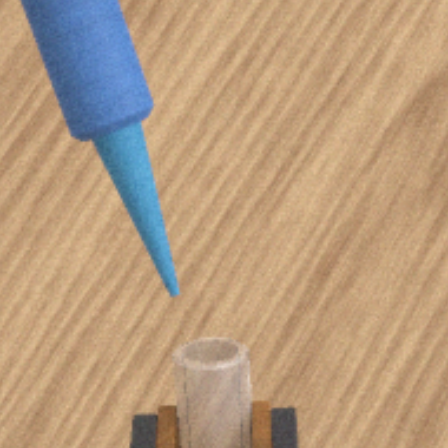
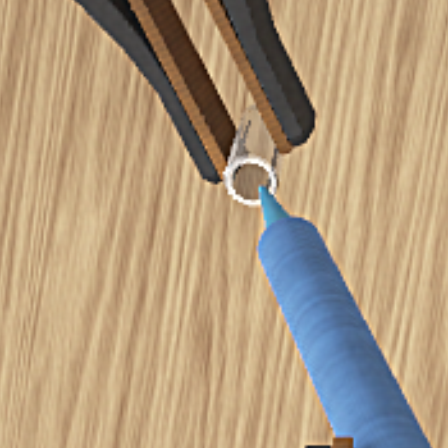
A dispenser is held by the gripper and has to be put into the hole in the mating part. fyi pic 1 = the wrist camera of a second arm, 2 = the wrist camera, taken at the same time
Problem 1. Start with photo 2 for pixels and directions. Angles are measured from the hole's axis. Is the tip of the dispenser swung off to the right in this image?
No.
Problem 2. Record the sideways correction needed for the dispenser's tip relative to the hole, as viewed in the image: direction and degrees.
Right, 16.8°
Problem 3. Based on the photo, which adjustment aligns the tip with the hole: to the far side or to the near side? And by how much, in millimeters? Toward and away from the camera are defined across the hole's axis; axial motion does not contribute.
far side, 3.1 mm
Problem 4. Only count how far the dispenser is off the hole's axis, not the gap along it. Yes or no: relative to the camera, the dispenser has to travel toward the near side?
No
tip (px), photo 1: [175, 294]
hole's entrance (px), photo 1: [210, 351]
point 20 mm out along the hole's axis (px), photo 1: [199, 184]
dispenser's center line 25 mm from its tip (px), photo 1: [97, 79]
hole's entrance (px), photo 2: [251, 181]
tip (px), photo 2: [262, 188]
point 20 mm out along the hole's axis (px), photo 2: [236, 238]
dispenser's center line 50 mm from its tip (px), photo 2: [338, 349]
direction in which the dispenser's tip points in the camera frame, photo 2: [-0.27, -0.61, 0.75]
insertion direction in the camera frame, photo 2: [0.04, -0.63, 0.77]
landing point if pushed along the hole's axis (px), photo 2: [267, 168]
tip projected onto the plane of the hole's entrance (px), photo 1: [180, 355]
